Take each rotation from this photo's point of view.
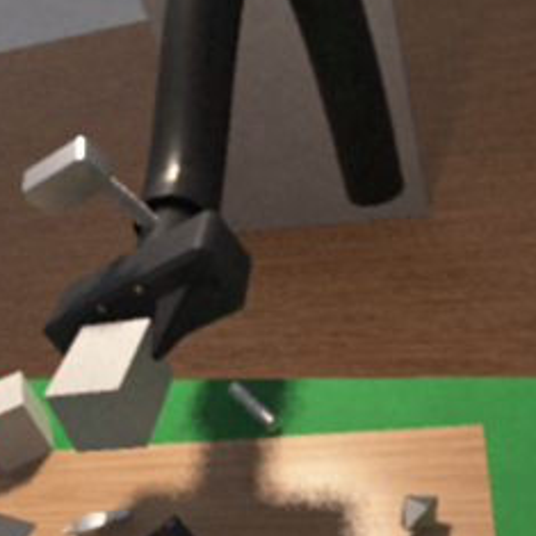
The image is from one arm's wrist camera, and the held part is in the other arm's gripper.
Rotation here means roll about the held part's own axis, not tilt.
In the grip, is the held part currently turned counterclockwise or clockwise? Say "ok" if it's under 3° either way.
clockwise

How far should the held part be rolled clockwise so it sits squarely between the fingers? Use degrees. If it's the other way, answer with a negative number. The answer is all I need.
-17
